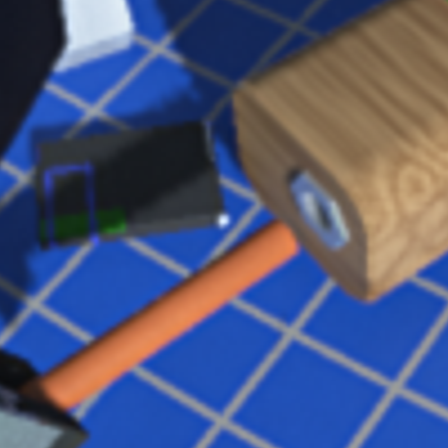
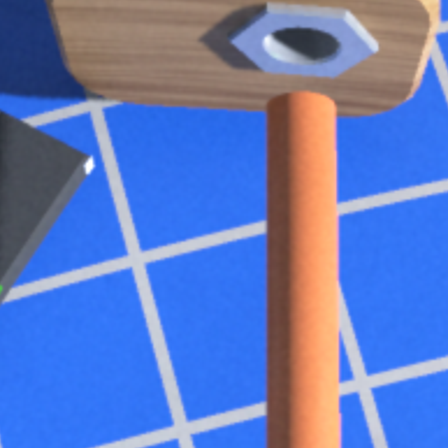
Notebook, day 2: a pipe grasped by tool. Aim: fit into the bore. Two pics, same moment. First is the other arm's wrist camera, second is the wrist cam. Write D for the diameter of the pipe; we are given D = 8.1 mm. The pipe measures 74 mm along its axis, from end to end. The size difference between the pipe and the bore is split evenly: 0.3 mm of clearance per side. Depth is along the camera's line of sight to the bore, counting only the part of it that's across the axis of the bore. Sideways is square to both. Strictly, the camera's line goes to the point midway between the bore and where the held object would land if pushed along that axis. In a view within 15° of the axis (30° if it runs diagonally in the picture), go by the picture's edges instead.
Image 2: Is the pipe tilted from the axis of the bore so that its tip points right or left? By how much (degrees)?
4° left

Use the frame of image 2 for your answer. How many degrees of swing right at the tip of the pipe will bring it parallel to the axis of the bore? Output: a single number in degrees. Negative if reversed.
4

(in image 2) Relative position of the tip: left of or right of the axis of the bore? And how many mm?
0.2 mm right
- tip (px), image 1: (284, 236)
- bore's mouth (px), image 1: (316, 212)
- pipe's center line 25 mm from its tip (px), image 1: (181, 306)
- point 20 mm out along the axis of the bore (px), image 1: (232, 264)
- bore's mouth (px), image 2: (302, 46)
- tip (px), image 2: (300, 107)
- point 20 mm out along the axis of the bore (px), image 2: (293, 196)
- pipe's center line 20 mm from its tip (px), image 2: (302, 263)
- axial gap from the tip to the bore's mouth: 8.1 mm
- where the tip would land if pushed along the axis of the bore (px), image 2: (304, 49)
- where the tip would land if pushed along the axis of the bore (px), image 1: (317, 215)
